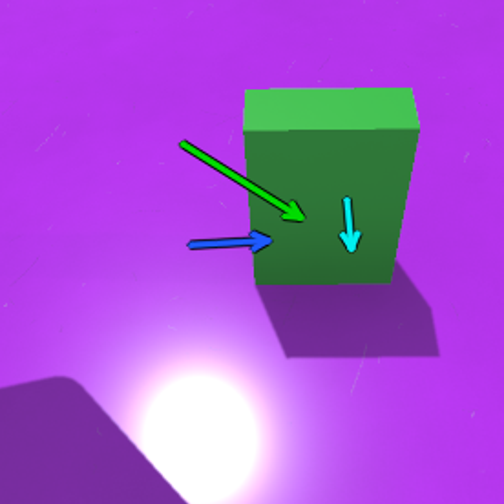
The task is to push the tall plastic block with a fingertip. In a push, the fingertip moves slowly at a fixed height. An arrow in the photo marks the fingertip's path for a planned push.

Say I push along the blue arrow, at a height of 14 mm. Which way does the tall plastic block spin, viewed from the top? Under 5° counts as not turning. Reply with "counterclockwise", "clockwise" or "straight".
straight
